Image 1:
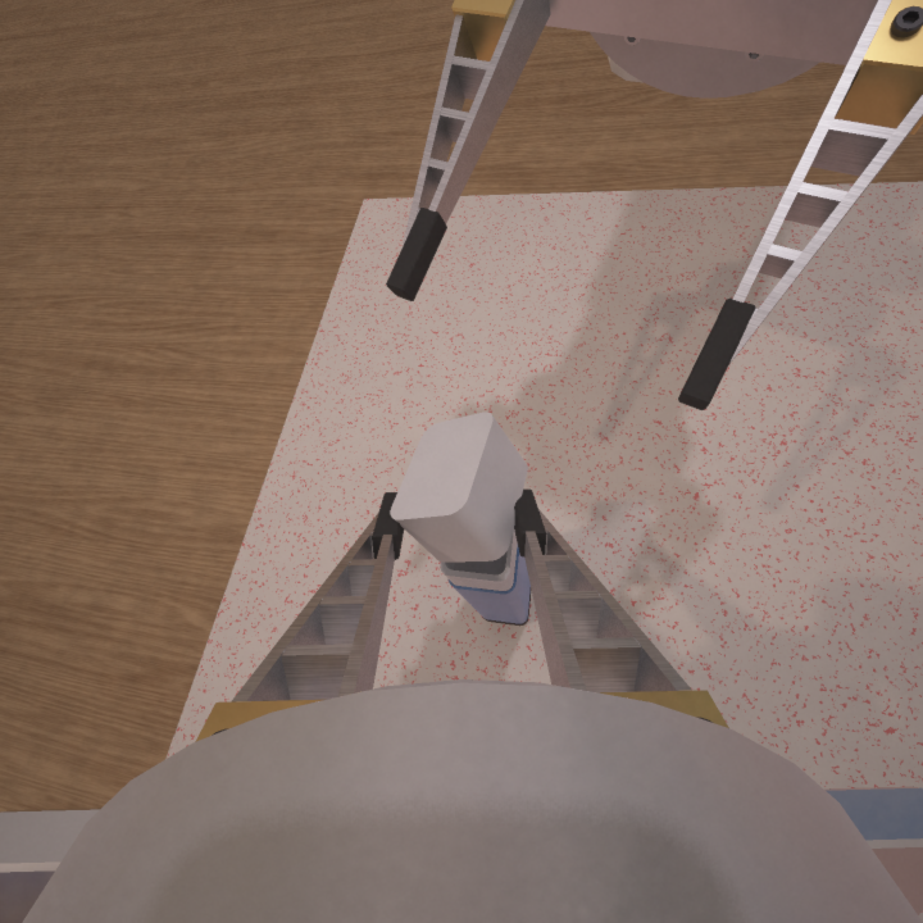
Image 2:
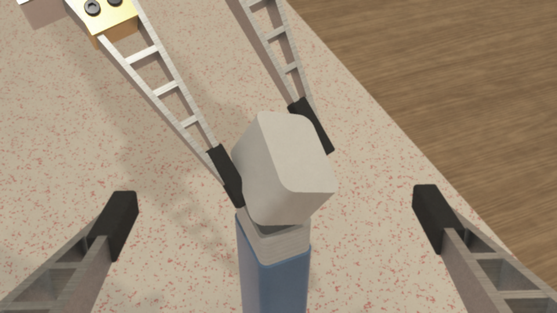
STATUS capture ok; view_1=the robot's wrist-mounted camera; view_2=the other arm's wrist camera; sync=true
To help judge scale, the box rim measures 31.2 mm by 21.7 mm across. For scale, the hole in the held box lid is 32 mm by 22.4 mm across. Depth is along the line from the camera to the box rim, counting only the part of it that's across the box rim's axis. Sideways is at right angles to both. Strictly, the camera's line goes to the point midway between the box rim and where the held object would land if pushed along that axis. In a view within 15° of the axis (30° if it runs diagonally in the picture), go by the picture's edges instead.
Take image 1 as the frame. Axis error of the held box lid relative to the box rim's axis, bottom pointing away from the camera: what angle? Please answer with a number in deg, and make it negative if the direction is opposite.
-26
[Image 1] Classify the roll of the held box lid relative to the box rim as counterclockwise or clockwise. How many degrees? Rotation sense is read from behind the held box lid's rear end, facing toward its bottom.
clockwise, 2°
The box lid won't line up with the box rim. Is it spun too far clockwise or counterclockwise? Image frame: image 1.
It's spun 2° too far clockwise.
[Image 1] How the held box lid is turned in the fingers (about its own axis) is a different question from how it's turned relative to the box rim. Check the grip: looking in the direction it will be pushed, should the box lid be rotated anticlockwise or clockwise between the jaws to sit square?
It should be rotated anticlockwise between the jaws.
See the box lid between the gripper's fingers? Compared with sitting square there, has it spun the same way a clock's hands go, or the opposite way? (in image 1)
It has spun the same way as a clock's hands, by 20°.
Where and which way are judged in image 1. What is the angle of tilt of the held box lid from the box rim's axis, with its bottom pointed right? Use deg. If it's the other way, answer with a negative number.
+13
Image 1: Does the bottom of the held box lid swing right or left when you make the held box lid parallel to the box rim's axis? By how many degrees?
left, 13°
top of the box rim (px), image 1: (479, 529)
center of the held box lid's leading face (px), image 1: (482, 510)
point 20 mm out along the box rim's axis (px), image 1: (469, 508)
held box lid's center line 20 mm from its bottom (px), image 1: (445, 468)
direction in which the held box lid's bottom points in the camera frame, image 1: [0.51, 0.62, 0.59]
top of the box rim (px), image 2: (271, 203)
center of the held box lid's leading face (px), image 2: (267, 185)
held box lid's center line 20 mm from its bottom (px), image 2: (295, 153)
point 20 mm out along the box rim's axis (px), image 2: (271, 167)
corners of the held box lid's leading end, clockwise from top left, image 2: (227, 146), (280, 150), (308, 224), (252, 226)
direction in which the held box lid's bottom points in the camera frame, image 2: [-0.49, 0.59, 0.65]
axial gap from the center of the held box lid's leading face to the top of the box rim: 13 mm
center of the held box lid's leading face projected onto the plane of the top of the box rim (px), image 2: (268, 208)
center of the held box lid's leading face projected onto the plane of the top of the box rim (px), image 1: (487, 523)
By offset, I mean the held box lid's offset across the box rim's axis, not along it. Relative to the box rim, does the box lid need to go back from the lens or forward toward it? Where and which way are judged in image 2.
Back from the lens, 3 mm.
